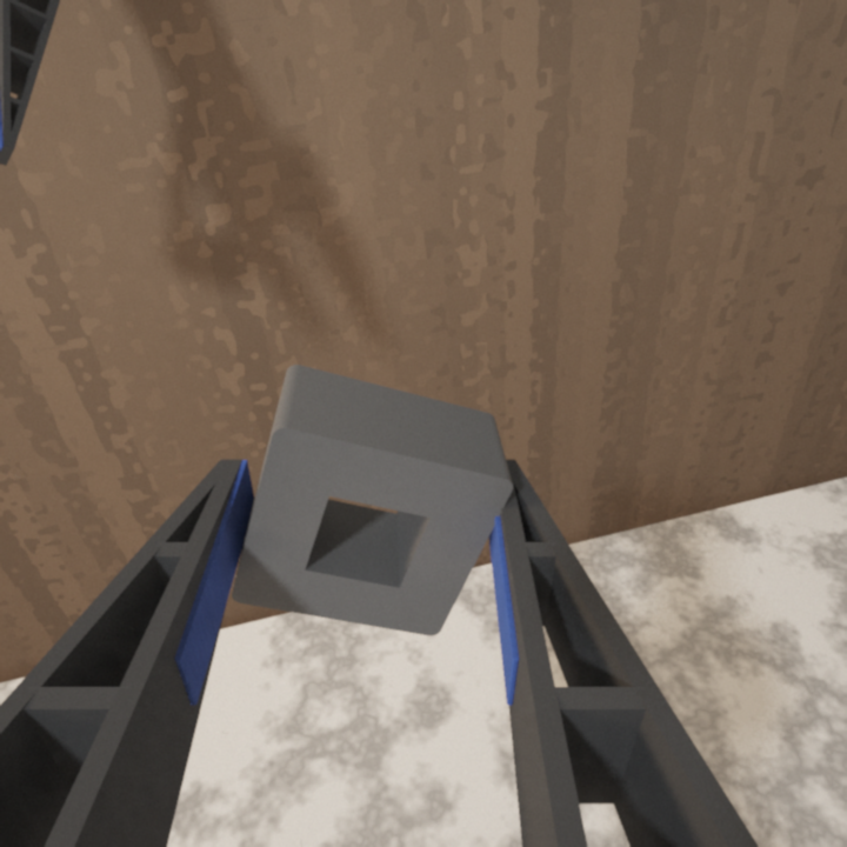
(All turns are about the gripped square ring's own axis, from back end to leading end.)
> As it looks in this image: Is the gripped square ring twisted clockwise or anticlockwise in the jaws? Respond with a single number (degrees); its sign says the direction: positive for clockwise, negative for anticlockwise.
18
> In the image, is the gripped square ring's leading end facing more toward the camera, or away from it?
away
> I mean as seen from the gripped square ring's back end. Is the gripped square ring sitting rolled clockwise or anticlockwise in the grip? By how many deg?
clockwise, 18°
